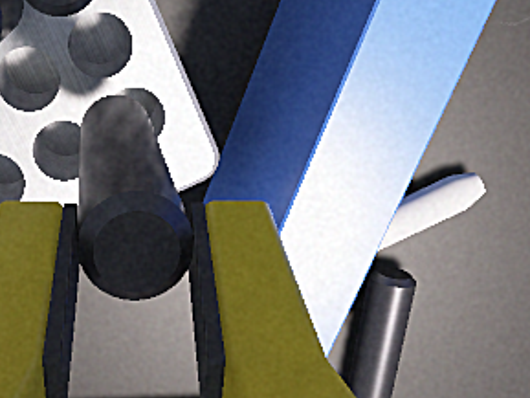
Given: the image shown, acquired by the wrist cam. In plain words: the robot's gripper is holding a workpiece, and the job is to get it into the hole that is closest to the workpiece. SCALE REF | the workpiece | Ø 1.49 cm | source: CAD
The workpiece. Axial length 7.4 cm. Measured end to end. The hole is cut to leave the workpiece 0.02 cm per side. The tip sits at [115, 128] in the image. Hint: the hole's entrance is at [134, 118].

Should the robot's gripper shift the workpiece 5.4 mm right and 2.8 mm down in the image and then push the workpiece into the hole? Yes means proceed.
Yes. It's already straight, so go ahead.
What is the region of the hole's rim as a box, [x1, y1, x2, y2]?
[102, 86, 165, 149]
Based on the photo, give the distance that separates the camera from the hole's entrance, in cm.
19.4 cm
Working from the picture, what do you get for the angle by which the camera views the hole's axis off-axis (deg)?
12 degrees
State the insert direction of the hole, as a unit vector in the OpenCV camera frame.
[-0.06, -0.35, 0.93]
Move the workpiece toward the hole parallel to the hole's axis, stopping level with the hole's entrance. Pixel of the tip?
[111, 107]
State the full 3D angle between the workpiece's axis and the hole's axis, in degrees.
0 degrees
